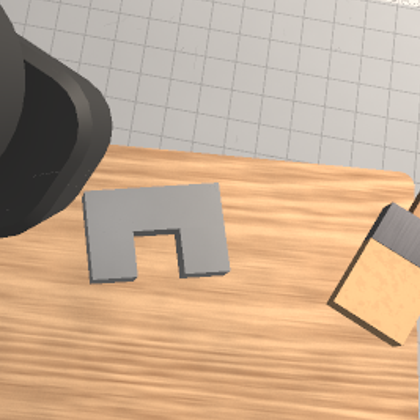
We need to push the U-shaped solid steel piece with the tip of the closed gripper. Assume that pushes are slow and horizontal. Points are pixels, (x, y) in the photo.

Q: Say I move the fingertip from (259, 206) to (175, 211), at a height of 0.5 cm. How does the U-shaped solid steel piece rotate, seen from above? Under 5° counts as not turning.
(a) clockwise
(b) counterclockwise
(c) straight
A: b

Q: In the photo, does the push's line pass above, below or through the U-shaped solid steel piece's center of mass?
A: Above it

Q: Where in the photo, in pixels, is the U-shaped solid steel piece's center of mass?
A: (153, 229)

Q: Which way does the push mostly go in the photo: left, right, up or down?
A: left
